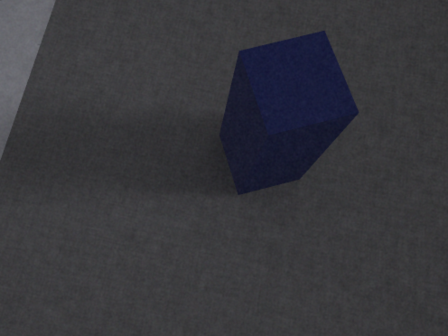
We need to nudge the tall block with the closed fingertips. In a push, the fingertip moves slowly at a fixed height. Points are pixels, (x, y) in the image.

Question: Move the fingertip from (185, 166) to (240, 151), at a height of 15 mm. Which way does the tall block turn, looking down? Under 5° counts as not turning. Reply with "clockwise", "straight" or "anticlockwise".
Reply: straight
